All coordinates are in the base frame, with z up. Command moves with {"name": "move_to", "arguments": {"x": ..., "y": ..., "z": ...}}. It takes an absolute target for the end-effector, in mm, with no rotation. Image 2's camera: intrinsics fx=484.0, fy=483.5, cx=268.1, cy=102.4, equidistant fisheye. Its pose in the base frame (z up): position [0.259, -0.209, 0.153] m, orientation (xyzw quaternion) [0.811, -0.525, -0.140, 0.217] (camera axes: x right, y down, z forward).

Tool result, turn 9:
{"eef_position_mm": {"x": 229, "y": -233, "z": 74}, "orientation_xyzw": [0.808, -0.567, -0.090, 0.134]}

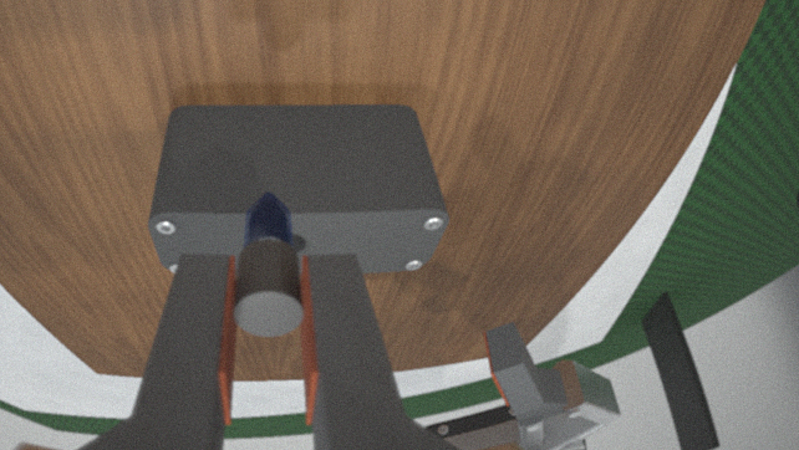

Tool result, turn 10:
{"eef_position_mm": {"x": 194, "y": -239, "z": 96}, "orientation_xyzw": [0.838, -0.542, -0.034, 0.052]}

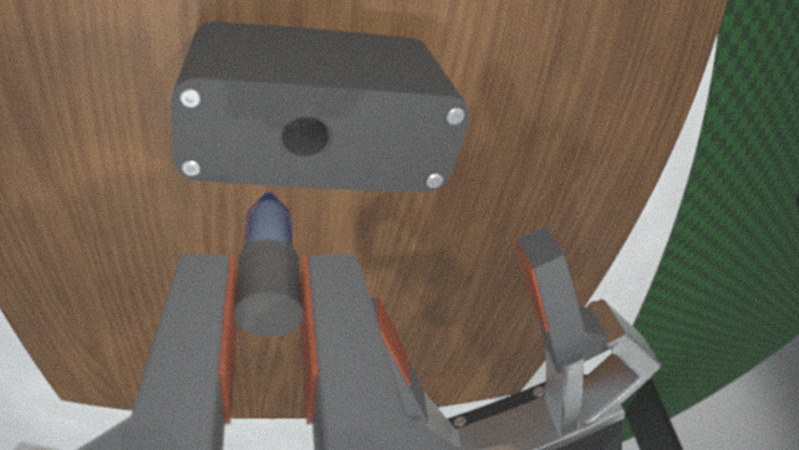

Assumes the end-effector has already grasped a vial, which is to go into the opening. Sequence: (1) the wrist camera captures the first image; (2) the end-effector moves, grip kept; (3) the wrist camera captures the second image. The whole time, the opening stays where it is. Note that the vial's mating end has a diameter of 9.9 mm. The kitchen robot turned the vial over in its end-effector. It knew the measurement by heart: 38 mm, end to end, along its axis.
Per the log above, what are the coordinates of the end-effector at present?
{"x": 194, "y": -239, "z": 96}
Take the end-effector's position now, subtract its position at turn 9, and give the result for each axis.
{"x": -35, "y": -6, "z": 22}
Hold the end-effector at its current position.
{"name": "move_to", "arguments": {"x": 194, "y": -239, "z": 96}}
